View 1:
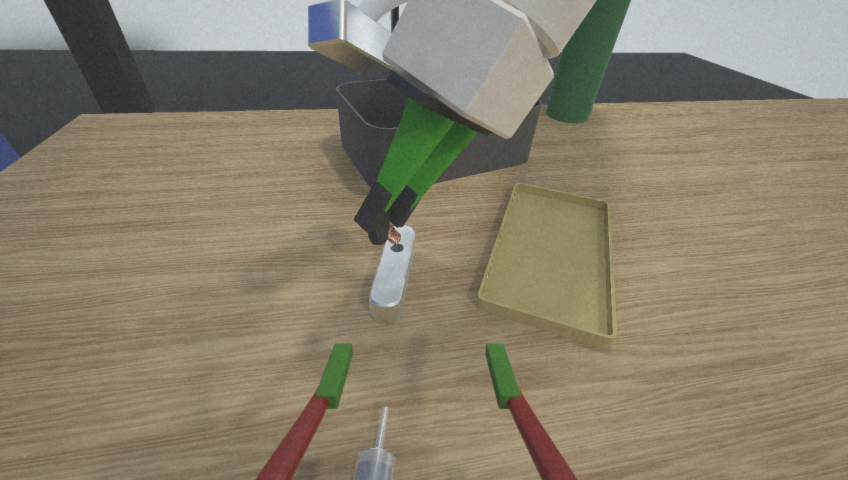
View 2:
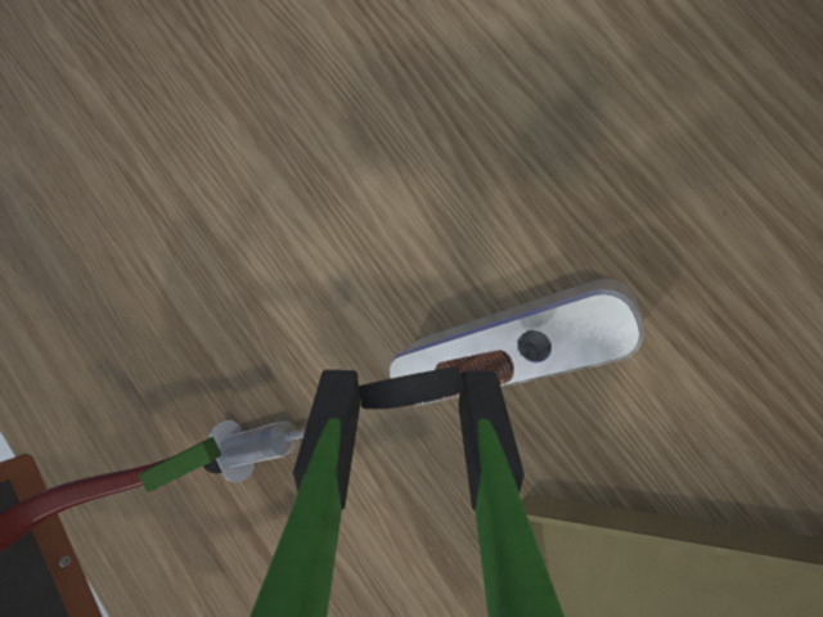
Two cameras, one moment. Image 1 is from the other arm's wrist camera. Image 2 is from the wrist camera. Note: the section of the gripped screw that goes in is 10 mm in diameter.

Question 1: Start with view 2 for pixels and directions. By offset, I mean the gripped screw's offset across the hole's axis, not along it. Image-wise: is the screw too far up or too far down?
Too far down
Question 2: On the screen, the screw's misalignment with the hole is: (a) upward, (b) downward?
(b) downward
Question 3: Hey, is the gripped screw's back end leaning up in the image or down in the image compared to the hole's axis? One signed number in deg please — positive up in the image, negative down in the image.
1
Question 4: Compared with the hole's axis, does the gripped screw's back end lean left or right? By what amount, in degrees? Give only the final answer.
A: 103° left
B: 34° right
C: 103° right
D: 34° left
D
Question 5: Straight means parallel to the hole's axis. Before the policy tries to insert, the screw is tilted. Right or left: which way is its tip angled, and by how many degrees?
Right, 34 degrees
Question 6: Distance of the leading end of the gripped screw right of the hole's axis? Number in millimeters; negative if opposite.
-5.7
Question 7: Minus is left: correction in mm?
5.7 mm
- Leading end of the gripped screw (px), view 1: [395, 238]
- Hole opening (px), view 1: [397, 247]
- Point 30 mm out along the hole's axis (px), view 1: [397, 216]
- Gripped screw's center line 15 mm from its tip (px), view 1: [387, 230]
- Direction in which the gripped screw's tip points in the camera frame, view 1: [0.27, 0.35, 0.90]
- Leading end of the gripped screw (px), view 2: [503, 365]
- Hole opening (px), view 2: [533, 346]
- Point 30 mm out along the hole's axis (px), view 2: [510, 383]
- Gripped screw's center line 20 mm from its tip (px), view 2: [446, 379]
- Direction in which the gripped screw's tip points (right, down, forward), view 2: [0.88, -0.11, 0.47]
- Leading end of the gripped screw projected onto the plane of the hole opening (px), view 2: [515, 350]
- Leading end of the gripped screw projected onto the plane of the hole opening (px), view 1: [395, 252]
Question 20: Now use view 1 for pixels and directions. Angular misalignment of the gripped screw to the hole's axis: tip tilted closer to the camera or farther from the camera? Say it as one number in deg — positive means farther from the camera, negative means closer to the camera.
28
